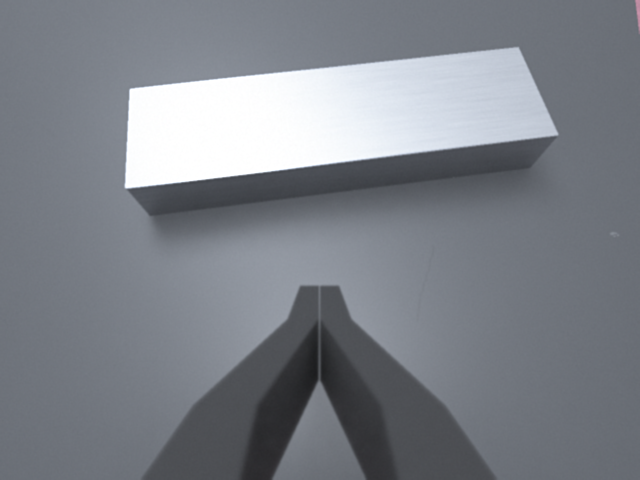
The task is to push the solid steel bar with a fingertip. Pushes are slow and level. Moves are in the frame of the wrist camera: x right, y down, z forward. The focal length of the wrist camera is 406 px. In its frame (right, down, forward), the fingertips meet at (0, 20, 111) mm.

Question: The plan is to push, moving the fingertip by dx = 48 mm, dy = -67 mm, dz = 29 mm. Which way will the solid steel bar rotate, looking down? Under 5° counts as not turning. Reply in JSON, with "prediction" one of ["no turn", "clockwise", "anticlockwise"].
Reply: {"prediction": "anticlockwise"}
